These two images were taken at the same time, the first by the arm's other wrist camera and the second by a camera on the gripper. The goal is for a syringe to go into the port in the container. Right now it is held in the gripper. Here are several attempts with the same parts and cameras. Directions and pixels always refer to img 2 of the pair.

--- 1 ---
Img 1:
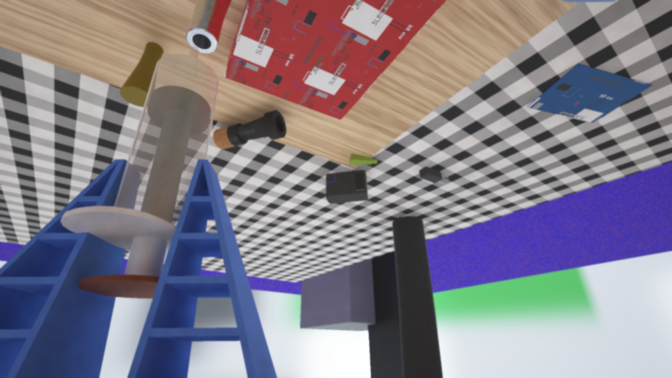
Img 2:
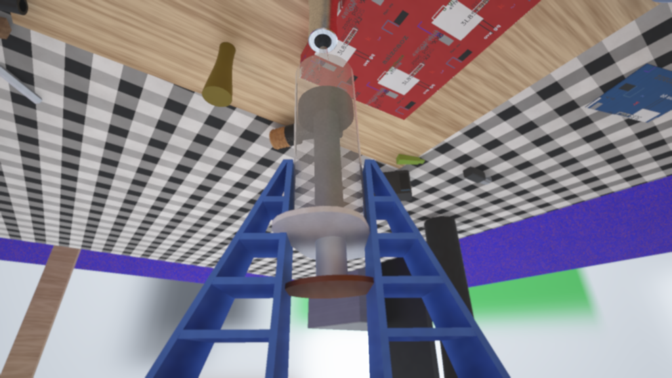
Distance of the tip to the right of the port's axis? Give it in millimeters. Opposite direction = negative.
0.3
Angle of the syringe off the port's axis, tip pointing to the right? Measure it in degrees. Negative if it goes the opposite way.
-2
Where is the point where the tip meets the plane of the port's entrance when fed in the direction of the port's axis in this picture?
(323, 33)

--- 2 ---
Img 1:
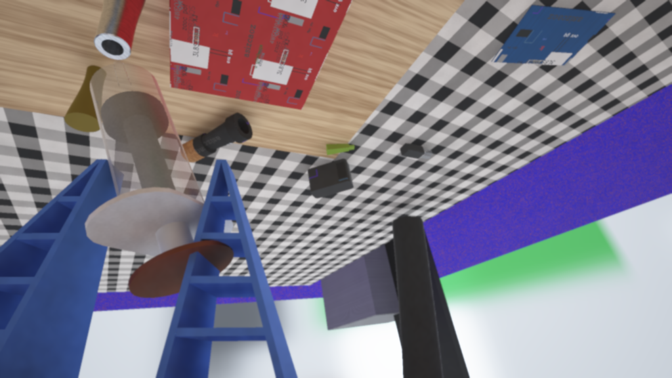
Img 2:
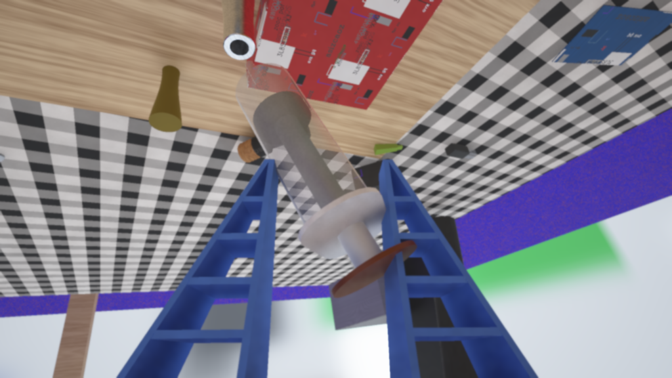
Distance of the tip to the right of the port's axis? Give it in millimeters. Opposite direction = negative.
3.8
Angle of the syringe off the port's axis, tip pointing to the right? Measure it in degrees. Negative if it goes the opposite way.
-19
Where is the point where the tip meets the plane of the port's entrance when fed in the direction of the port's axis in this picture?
(248, 47)

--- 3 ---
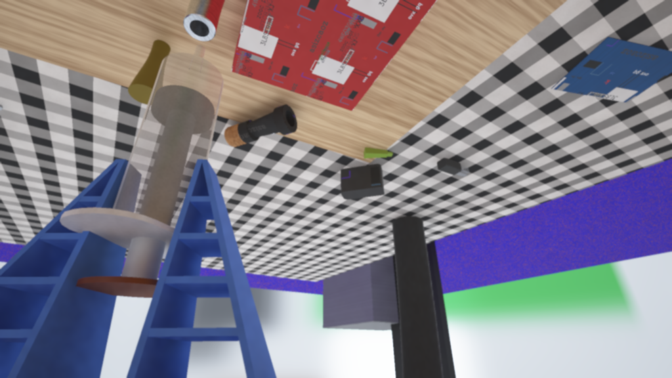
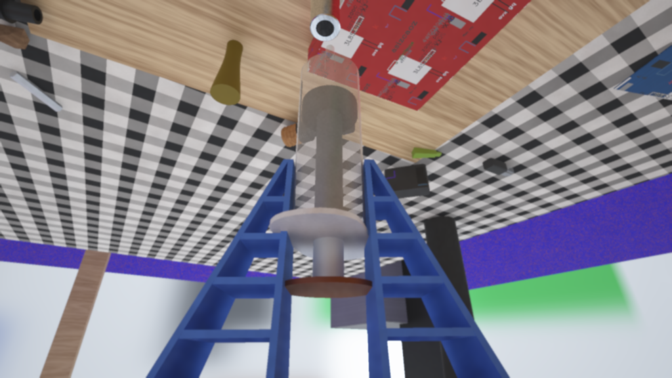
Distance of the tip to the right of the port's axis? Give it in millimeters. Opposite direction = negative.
2.3
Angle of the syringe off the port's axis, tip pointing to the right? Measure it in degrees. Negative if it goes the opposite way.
0
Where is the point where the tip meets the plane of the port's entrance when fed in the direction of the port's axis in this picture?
(330, 31)

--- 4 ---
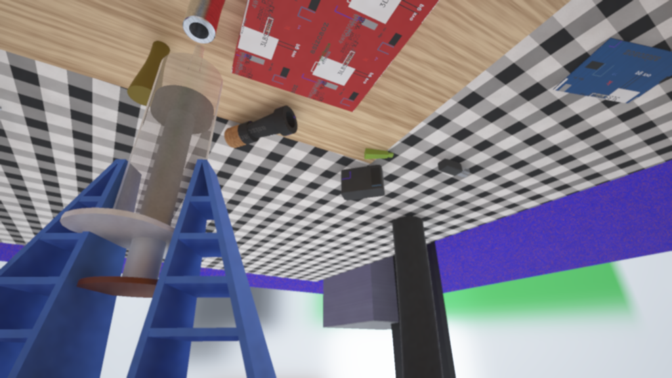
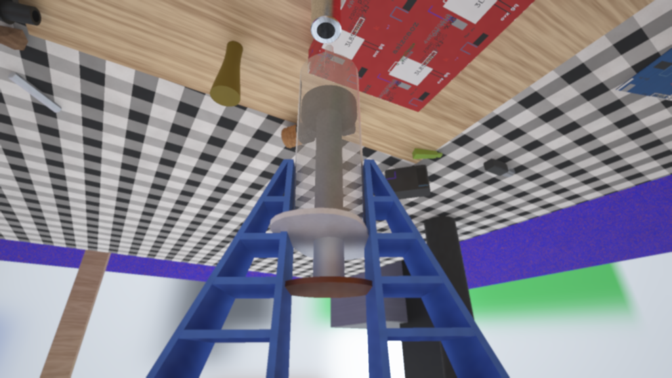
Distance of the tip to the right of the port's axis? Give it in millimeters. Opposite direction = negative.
1.5
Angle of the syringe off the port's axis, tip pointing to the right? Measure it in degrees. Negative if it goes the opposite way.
0
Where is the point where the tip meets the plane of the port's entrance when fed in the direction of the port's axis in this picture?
(329, 34)

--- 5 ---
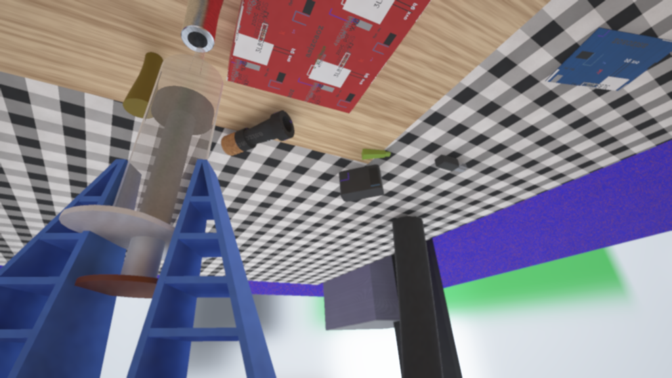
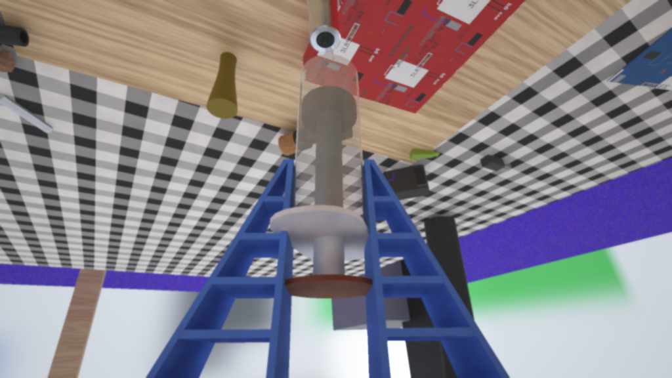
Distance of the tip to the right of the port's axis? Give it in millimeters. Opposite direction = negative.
1.2
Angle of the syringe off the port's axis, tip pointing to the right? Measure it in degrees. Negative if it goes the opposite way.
3
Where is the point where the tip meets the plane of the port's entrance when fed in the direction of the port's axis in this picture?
(328, 43)

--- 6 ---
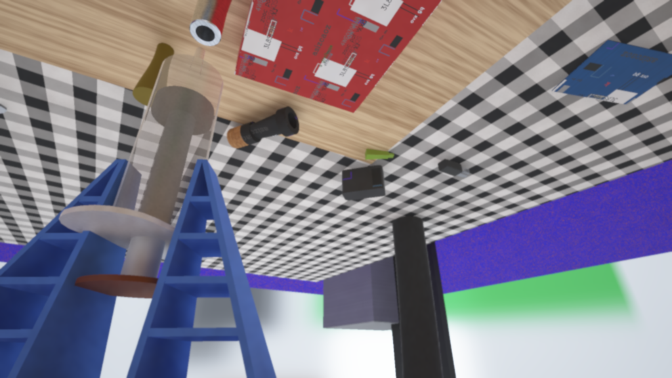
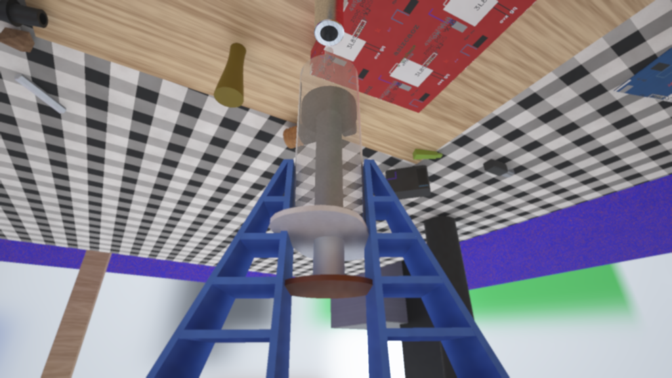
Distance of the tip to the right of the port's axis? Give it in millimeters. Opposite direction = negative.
0.0
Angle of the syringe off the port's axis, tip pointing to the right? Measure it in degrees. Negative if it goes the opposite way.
0
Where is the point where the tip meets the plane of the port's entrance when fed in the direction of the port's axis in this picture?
(329, 33)
